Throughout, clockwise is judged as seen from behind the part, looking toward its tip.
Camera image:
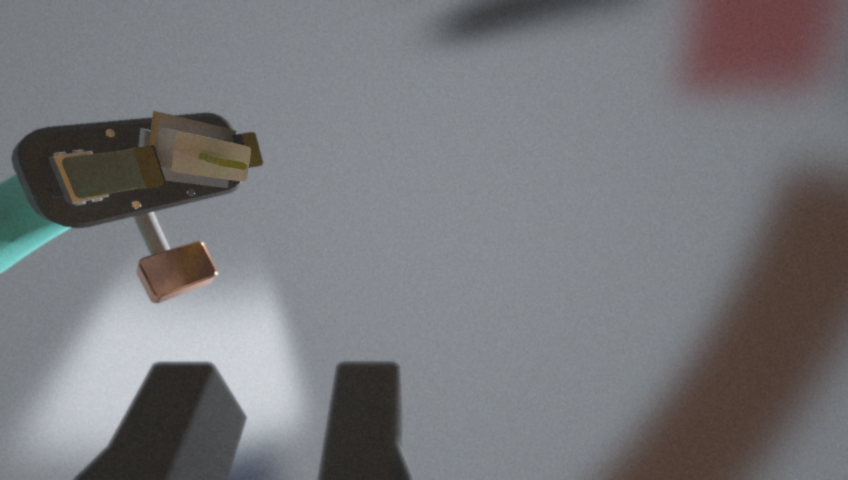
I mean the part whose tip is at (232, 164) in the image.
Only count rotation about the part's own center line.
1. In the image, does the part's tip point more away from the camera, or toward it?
toward
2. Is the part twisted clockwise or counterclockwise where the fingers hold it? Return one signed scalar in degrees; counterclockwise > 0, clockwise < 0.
20.3
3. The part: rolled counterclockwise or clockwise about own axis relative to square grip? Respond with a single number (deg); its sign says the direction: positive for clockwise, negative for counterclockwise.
-20.3
